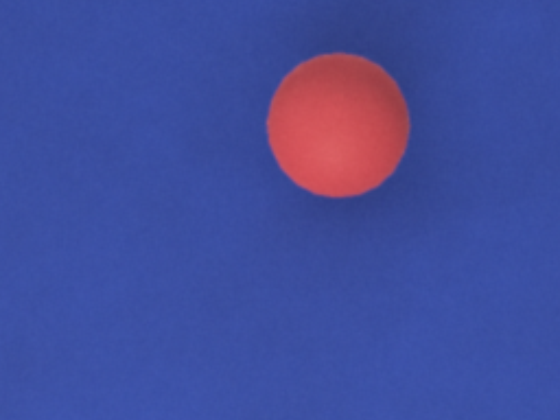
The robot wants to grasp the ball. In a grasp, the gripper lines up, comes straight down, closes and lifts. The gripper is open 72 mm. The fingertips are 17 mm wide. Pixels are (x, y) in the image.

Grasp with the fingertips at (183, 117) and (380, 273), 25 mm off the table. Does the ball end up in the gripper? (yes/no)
no
